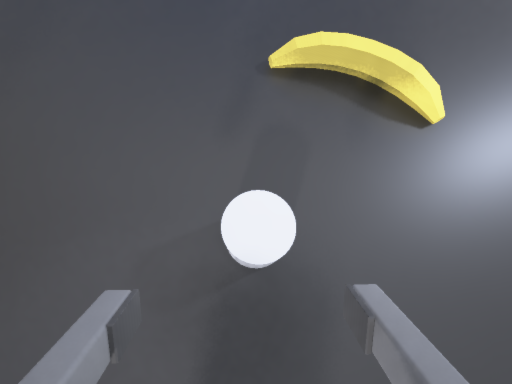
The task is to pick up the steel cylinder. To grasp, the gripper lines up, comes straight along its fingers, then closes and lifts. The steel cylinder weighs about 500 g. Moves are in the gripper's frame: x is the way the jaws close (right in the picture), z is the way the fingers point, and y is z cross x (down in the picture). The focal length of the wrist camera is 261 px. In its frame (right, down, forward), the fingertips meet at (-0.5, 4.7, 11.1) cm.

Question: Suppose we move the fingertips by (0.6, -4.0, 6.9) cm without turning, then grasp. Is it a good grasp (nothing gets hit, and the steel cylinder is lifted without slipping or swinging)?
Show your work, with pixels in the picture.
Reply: Open fingertips: (186, 183) and (317, 182)
Their height above the table: 3.3 cm
Way in: clear.
The fingers overlap it by 1.4 cm from their tips.
They meet a corner or a slope.
That's too steep for friction to hold.
Answer: No
